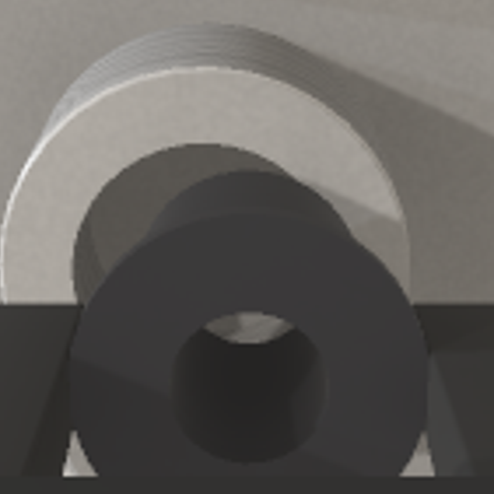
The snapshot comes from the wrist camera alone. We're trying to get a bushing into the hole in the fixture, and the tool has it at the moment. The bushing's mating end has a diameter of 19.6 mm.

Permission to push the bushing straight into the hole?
No. Shift the bushing 3.9 mm left. Then slide it straight in.
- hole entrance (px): x=204, y=273
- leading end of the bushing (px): x=248, y=280
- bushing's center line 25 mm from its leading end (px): x=248, y=382
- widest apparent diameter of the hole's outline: 265 px
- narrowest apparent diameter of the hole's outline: 252 px
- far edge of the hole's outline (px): x=200, y=396
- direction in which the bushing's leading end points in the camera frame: [0.00, -0.35, 0.94]
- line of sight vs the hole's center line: 17 degrees
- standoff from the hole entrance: 2.1 mm
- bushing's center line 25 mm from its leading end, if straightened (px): x=248, y=382
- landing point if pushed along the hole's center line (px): x=248, y=272
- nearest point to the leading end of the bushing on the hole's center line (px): x=204, y=280
